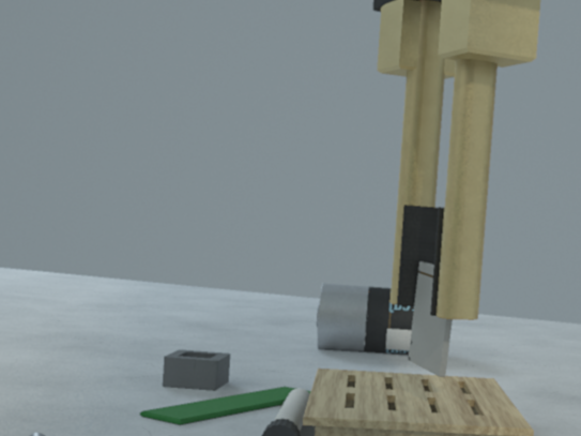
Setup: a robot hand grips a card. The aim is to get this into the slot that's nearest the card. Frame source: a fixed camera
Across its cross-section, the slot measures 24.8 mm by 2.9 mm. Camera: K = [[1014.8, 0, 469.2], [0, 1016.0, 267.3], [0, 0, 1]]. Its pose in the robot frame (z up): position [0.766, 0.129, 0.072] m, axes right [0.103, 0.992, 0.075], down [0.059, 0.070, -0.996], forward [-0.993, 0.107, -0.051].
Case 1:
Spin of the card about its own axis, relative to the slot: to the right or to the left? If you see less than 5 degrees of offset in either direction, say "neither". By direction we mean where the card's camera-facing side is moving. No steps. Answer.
right
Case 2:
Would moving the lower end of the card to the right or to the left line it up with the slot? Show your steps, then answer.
Leading end at (426, 368), slot at (433, 404)
Gap along the axis ≈ 10.7 mm
Pushed straight in, it lands at (423, 402)
Its miss has a component of 10.2 px to the left
Scale that way ≈ 3.22 px/mm
Offset = 10.2 / 3.22 = 3.2 mm
Answer: right
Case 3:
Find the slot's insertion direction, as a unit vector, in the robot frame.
[0.00, 0.00, -1.00]
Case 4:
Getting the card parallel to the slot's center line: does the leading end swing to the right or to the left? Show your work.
Leading end at (426, 368)
10 mm back along its center line: (429, 336)
If it were straight, that would be at (428, 336)
The difference has a component of 1.5 px to the right
At about 3.22 px/mm, that's 1.5 / 3.22 = 0.5 mm
Its upper end leans asin(0.5 / 10) = 3° that way, so its leading end points to the left
Answer: right
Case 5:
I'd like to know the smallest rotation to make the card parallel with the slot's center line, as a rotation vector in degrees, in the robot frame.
[2, -2, 0]
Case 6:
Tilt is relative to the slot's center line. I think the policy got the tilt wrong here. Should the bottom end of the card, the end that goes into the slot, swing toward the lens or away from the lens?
toward
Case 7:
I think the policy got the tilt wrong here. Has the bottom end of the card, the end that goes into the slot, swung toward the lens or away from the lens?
away
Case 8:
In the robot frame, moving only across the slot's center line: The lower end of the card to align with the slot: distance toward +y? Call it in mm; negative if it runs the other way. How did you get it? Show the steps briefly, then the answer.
Move to the right ≈ 3.2 mm, along [0.08, 1.00, 0.00]
Move further from the camera ≈ -2.8 mm, along [-1.00, 0.08, 0.00]
y: 3.2 × 1.0 + -2.8 × 0.08 = 3.0 mm
Answer: 3.0
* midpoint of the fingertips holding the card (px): (432, 311)
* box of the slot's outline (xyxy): [426, 397, 441, 413]
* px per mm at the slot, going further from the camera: 0.6
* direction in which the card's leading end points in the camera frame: [-0.12, 0.99, 0.08]
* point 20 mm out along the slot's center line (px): (438, 340)
